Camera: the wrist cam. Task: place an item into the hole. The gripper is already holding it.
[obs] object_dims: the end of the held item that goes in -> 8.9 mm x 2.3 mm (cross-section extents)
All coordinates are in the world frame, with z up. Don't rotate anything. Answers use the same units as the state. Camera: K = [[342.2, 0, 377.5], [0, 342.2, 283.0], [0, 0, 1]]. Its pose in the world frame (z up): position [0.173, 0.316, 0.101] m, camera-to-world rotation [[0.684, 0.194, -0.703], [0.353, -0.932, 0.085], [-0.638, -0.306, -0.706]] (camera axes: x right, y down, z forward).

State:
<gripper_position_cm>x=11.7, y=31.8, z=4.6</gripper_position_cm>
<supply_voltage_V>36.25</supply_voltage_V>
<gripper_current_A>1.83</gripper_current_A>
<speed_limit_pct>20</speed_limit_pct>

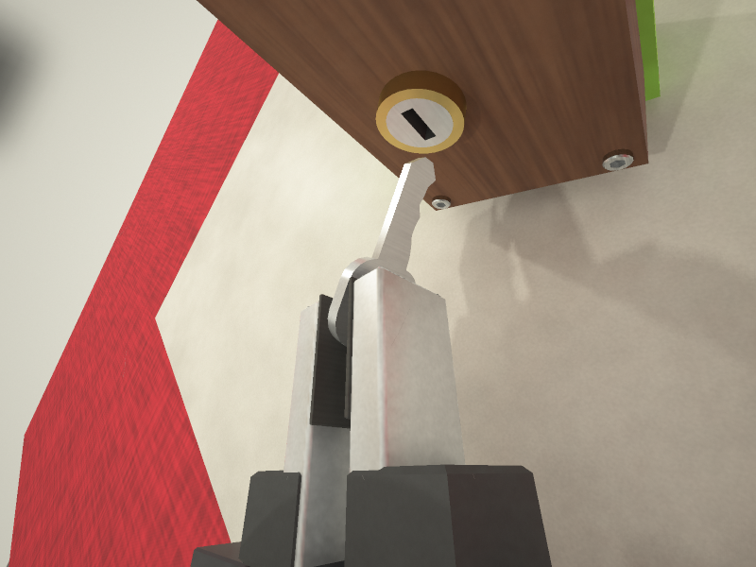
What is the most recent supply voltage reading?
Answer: 36.25 V
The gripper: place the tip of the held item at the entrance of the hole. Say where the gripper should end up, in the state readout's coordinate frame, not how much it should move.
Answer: x=11.5, y=32.4, z=5.0
